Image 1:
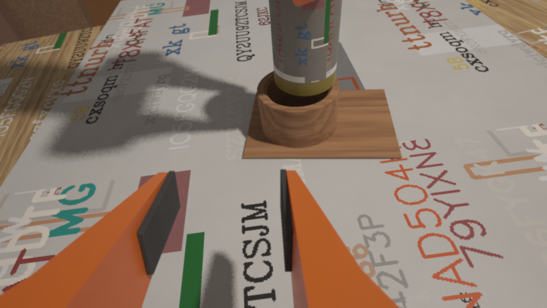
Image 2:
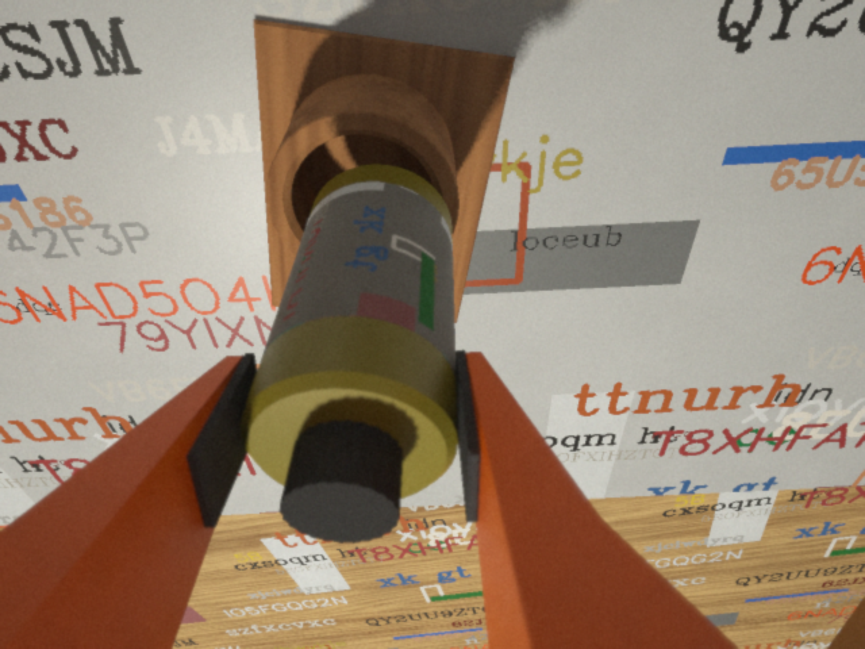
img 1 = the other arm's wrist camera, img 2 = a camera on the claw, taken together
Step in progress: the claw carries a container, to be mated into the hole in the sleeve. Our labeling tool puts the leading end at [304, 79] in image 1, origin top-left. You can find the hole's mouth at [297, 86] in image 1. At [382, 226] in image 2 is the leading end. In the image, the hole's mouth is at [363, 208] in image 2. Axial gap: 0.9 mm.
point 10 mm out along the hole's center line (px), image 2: [361, 226]
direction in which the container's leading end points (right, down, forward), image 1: [0.06, 0.68, 0.73]
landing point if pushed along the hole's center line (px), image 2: [382, 224]
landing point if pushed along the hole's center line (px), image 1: [304, 81]
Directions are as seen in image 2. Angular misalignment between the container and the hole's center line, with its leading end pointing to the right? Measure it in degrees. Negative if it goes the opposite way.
2
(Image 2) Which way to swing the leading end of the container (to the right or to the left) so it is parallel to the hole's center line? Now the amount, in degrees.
left, 2°
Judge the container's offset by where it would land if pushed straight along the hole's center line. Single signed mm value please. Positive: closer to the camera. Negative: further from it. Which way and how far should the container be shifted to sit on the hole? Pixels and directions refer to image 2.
4.4
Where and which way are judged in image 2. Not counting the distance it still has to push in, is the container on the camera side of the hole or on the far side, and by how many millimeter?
On the far side, 4.4 mm.
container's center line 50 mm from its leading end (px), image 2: [364, 349]
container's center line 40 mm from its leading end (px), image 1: [305, 20]
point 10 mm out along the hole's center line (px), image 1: [296, 72]
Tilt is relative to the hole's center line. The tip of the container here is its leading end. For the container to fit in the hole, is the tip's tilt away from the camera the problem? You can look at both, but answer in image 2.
No
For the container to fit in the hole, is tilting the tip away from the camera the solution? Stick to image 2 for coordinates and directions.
Yes
